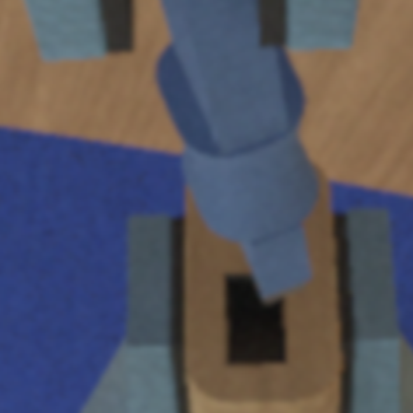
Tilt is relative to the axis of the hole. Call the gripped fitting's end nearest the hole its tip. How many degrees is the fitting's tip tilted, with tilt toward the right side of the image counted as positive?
5°
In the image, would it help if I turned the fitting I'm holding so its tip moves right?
No
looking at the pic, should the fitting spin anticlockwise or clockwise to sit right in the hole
clockwise
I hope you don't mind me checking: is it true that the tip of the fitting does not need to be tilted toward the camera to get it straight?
No
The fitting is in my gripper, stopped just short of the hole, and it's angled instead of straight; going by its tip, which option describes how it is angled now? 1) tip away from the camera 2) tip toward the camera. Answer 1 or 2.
1
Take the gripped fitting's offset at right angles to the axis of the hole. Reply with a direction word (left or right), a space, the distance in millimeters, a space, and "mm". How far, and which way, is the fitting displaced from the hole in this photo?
right 1.9 mm
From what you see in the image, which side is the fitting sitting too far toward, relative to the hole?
The right
